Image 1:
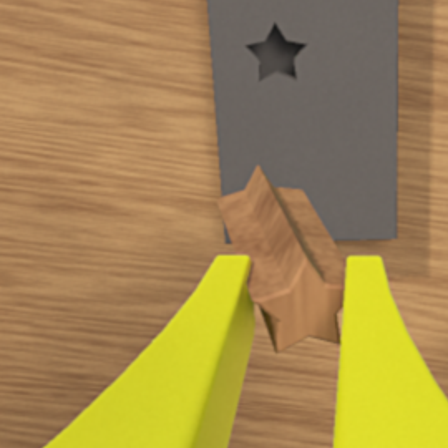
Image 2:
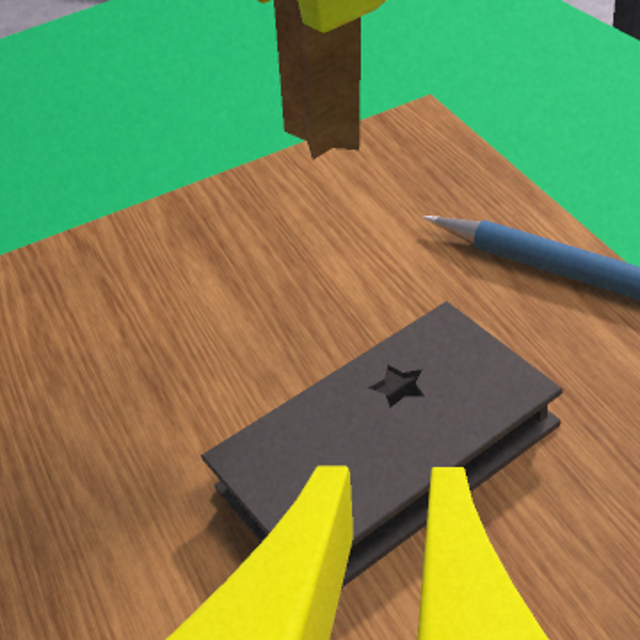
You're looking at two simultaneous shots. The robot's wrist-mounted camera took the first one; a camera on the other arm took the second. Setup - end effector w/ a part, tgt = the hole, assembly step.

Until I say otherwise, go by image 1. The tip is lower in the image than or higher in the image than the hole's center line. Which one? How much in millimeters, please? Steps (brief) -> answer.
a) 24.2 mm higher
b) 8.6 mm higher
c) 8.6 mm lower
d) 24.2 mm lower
Tip at (259, 206), hole at (276, 55)
Gap along the axis ≈ 84.8 mm
Pushed straight in, it lands at (277, 86)
Its miss has a component of 31.1 px down in the image
Scale that way ≈ 3.61 px/mm
Offset = 31.1 / 3.61 = 8.6 mm
=> c
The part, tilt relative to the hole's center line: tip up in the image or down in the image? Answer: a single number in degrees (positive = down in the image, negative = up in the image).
1
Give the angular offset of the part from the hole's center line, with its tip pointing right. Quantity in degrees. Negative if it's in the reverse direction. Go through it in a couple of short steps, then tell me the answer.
Tip at (259, 206)
30 mm back along its center line: (291, 274)
If it were straight, that would be at (249, 279)
The difference has a component of 42.0 px right
At about 6.25 px/mm, that's 42.0 / 6.25 = 6.7 mm
Its tail end leans asin(6.7 / 30) = 13° that way, so its tip points left
=> -13
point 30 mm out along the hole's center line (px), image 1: (271, 84)
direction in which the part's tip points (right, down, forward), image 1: [-0.25, -0.37, 0.89]
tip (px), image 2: (325, 134)
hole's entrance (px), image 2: (398, 385)
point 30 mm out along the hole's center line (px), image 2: (387, 307)
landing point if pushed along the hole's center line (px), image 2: (374, 400)
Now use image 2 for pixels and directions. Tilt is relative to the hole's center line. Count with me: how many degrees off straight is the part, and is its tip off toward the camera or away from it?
11 degrees, away from the camera.
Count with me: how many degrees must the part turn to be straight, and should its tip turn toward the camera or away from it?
11 degrees, toward the camera.
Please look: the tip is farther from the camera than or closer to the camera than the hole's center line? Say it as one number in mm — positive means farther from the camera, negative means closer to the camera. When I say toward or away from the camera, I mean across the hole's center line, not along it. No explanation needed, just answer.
-4.3
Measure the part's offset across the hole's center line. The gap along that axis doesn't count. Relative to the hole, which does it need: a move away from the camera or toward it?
away
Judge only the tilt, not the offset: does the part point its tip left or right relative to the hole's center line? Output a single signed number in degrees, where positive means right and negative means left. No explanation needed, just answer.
-7
